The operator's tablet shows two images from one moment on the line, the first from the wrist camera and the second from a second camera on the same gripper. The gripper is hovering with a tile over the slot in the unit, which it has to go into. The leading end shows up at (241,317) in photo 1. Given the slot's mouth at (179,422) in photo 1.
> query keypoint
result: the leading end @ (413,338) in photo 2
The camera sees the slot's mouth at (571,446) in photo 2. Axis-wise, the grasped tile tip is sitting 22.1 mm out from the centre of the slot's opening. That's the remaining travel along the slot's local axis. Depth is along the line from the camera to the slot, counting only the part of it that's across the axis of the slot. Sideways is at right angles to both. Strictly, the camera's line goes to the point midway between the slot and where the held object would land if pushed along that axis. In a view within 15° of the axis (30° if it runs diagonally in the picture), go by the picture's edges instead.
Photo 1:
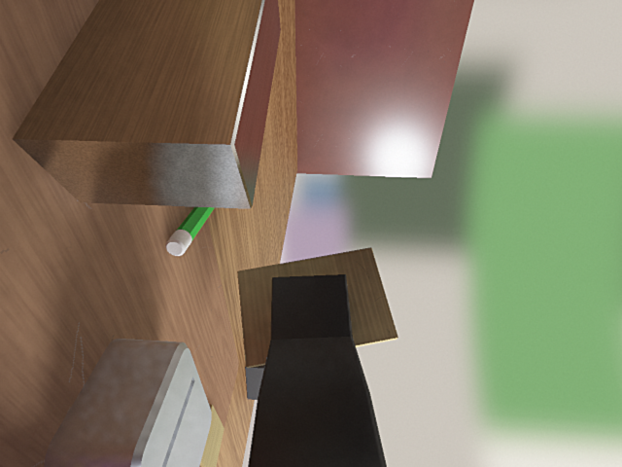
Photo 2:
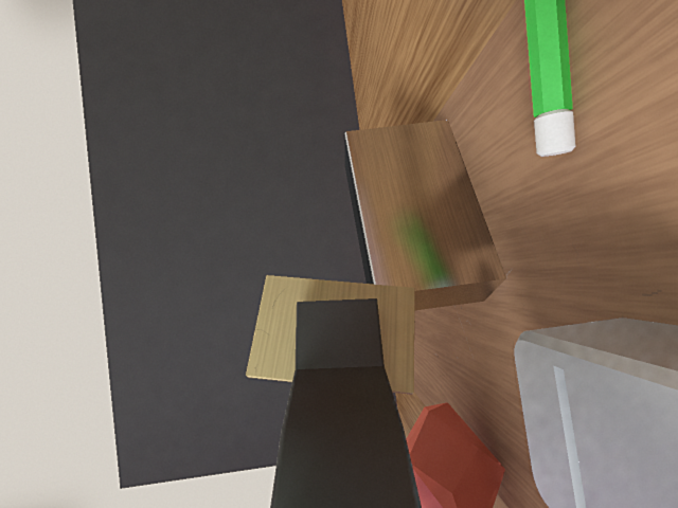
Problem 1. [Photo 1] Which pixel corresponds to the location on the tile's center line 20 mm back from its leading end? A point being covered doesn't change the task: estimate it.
(301,306)

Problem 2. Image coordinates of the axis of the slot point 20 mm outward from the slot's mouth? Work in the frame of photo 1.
(235,426)

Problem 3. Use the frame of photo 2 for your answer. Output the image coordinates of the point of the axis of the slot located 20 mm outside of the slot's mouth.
(477,460)

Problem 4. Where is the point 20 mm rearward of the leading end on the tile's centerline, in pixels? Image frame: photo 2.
(347,332)

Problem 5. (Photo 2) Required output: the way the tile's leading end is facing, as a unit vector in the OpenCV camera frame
[0.99, 0.08, -0.08]

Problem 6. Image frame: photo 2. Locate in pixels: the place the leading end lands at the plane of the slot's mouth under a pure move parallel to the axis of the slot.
(485,328)

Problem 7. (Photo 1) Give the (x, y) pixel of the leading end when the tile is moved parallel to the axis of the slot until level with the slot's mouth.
(176,313)

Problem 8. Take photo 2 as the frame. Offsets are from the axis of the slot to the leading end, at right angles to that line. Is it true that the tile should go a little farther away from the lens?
No

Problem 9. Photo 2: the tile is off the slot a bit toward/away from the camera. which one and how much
away, 26.8 mm

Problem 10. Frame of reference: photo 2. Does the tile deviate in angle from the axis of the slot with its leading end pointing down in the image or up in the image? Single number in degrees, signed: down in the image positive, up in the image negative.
13.4

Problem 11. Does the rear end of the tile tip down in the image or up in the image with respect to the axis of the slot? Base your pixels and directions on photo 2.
up

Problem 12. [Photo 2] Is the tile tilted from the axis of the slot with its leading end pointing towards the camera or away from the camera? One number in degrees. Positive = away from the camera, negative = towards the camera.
-2.0

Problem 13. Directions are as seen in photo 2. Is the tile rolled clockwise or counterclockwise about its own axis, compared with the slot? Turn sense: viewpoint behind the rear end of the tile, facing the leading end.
counterclockwise

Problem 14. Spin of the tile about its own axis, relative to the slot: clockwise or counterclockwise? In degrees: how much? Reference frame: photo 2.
counterclockwise, 24.5°
